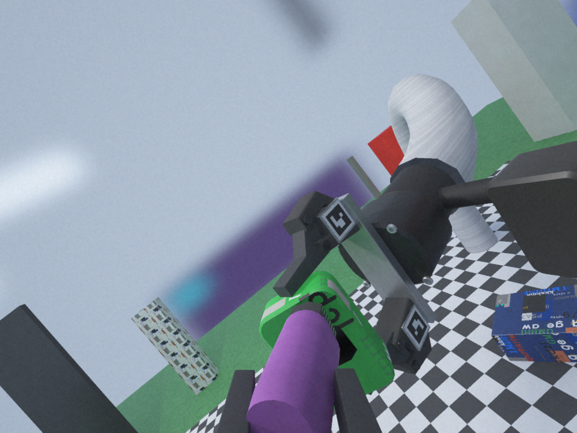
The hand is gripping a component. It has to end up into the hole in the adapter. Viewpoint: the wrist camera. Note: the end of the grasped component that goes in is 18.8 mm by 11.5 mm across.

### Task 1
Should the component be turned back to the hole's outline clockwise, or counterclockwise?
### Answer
counterclockwise
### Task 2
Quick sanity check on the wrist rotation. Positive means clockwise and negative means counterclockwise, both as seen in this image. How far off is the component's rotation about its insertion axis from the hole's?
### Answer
9°
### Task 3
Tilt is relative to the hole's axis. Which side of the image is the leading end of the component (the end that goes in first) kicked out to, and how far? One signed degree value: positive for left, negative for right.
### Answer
-8°
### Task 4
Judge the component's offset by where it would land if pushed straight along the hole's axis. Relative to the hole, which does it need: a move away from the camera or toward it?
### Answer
away
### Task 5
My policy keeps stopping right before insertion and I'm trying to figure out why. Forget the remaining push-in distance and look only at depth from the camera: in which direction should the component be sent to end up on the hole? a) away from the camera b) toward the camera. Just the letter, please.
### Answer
a
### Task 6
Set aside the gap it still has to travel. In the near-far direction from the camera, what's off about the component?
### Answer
It's too near the camera.
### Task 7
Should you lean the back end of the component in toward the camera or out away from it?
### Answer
away
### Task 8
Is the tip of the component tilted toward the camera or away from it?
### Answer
away
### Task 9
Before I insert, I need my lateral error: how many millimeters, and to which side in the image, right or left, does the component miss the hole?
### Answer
7.5 mm, left
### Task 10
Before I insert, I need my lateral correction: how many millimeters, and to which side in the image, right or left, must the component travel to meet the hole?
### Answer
7.5 mm, right
